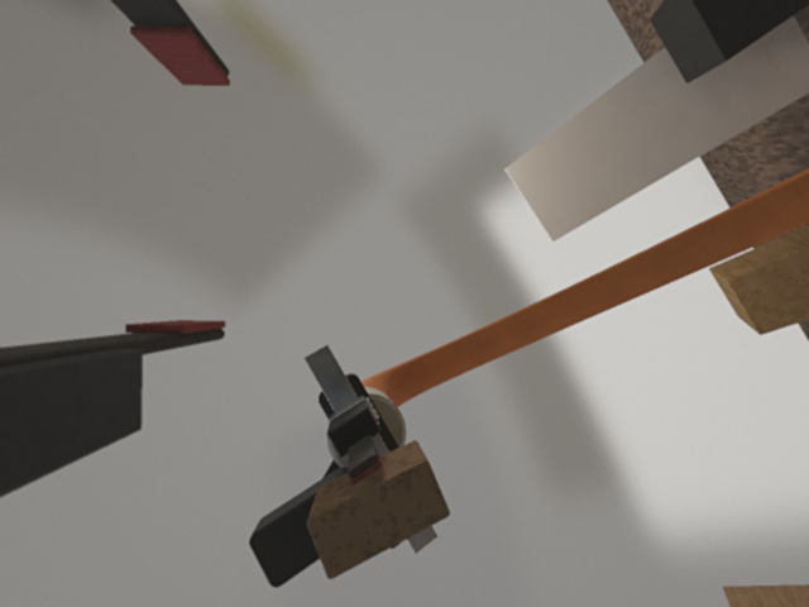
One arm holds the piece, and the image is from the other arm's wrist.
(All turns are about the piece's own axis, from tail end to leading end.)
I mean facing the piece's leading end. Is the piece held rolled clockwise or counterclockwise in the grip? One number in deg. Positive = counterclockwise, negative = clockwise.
-8
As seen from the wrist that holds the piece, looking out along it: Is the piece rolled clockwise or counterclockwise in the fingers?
counterclockwise
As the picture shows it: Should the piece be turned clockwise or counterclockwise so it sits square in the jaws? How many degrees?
8° counterclockwise
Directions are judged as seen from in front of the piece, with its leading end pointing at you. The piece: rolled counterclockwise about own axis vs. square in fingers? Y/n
no
